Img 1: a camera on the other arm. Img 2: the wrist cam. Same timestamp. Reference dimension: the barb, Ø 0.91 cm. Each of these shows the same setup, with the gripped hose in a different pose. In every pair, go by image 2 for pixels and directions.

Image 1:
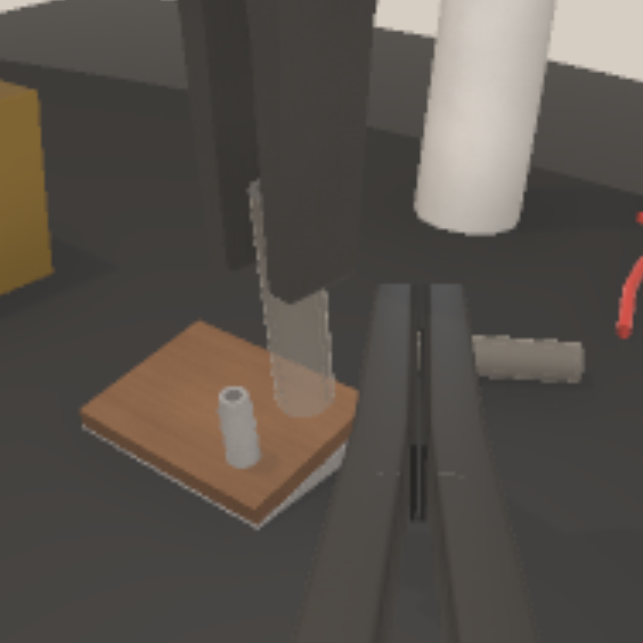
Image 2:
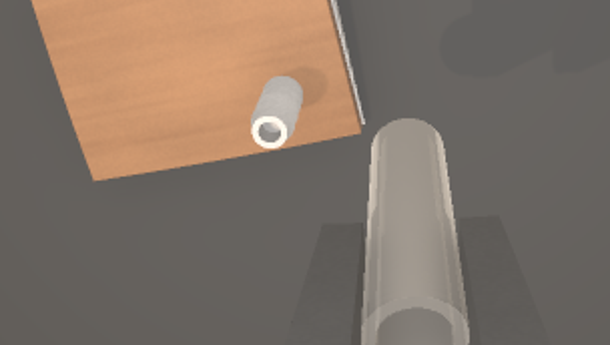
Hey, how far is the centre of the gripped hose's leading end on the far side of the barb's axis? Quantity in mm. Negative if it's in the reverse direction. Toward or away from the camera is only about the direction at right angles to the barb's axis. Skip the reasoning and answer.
-7.1
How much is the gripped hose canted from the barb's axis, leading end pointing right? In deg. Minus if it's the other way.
0
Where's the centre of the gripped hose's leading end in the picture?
(407, 150)
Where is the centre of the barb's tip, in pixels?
(269, 132)
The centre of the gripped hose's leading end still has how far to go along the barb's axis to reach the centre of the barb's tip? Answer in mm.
13.8 mm

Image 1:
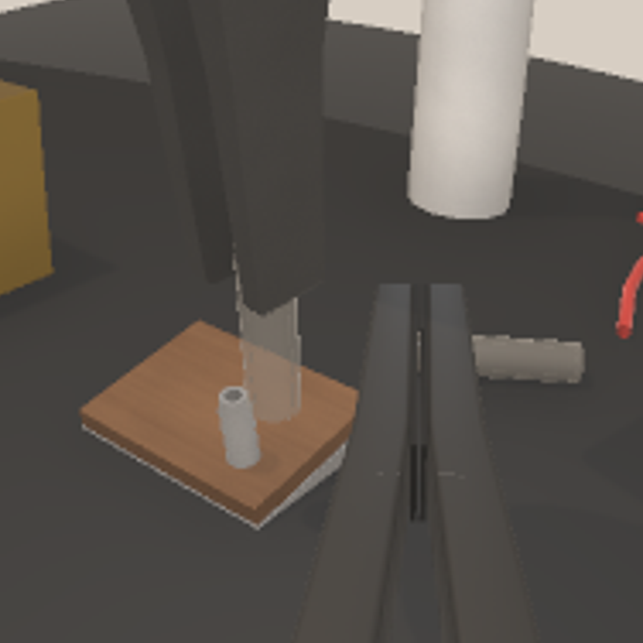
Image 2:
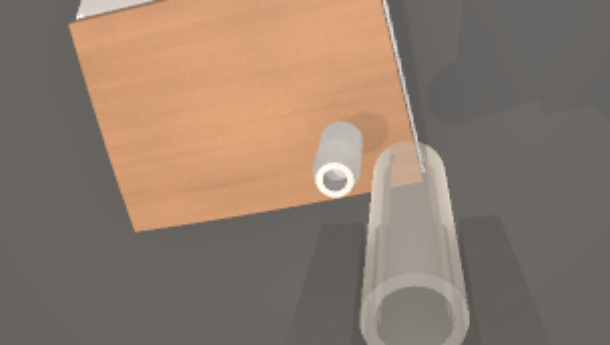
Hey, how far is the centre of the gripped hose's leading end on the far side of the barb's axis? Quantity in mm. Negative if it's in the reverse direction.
-3.7
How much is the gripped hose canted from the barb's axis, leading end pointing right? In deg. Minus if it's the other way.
+1
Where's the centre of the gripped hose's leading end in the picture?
(409, 174)
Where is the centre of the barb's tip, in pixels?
(334, 180)
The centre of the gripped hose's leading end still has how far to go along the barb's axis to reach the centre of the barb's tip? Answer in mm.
3.6 mm

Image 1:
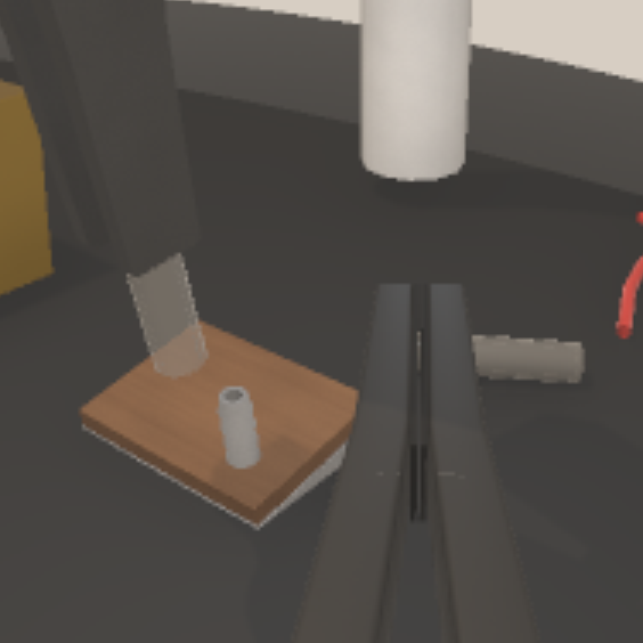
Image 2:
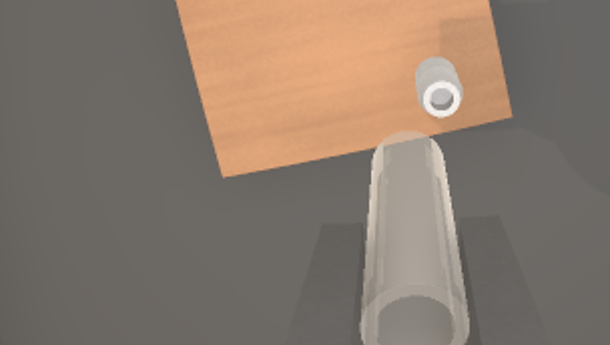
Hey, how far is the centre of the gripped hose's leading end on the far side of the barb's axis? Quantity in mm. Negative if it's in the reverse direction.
+7.7
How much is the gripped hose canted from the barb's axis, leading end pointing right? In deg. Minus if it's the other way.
+1
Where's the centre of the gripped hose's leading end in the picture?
(408, 163)
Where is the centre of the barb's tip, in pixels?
(441, 99)
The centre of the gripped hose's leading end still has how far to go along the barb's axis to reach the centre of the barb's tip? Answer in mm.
12.3 mm

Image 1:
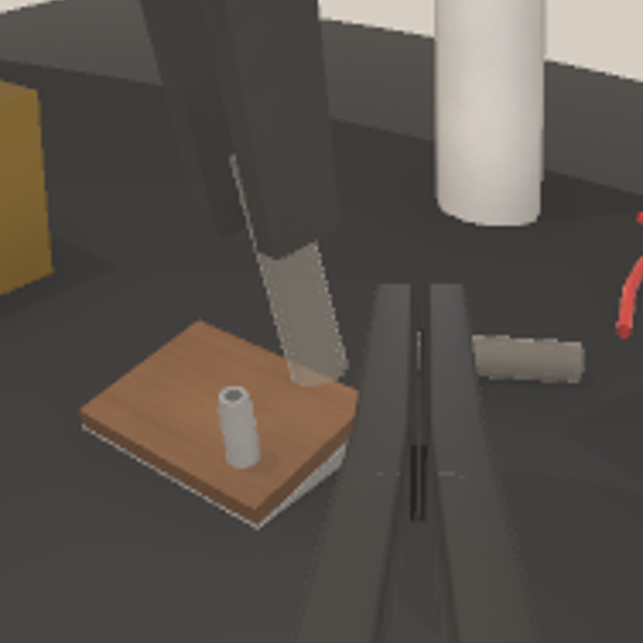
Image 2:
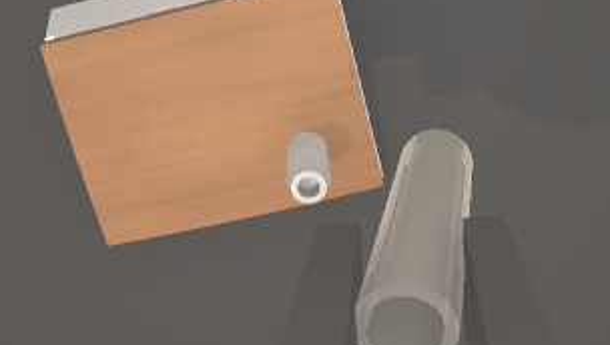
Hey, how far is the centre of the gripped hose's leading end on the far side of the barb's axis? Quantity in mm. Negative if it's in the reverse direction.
-5.1
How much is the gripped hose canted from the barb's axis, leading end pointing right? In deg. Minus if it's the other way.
+14
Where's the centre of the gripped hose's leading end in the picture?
(436, 162)
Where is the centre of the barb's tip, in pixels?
(308, 187)
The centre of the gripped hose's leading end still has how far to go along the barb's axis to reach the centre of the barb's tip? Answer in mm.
14.8 mm

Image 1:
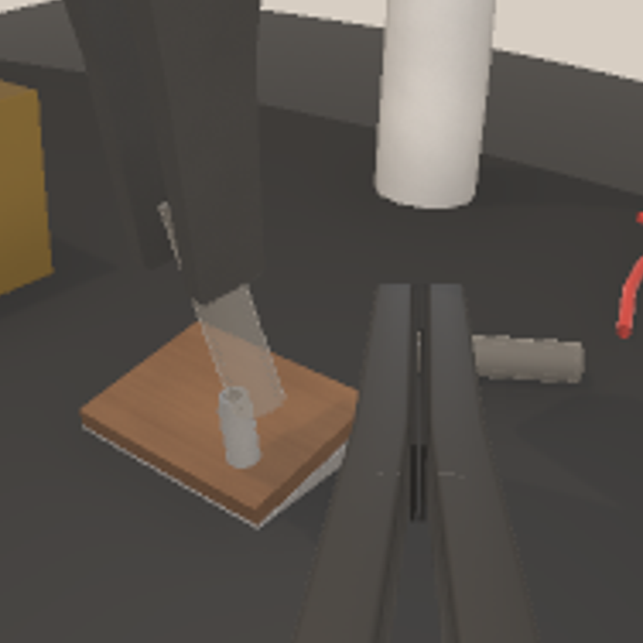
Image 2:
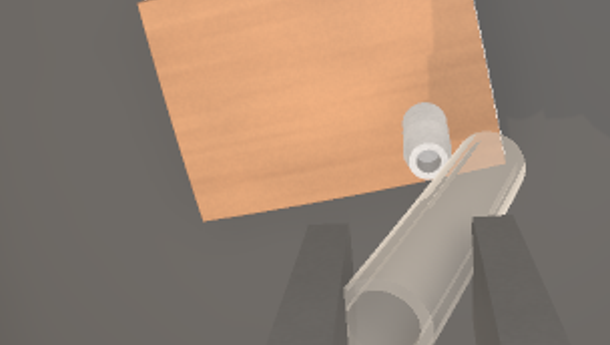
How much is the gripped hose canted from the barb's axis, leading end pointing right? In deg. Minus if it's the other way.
+20
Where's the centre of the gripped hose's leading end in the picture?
(490, 164)
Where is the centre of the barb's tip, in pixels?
(428, 161)
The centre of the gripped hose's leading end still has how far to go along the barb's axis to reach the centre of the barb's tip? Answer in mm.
3.1 mm

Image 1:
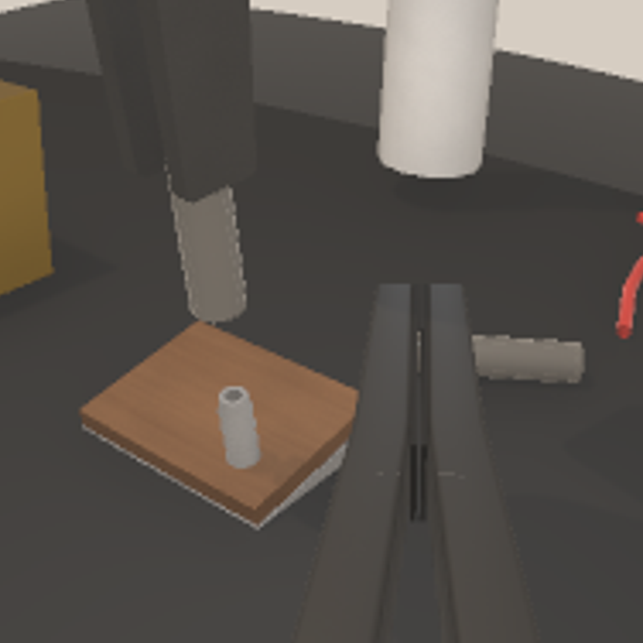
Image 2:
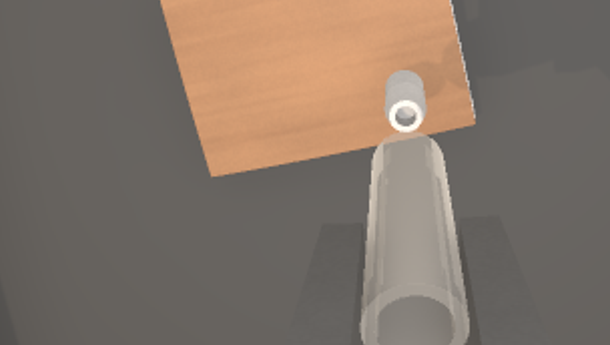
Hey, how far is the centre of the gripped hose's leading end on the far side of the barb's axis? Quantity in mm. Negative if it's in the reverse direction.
0.0
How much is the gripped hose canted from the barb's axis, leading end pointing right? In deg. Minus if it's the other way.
0
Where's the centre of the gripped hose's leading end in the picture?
(408, 163)
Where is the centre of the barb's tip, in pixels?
(405, 116)
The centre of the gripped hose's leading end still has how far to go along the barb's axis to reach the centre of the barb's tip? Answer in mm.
26.6 mm
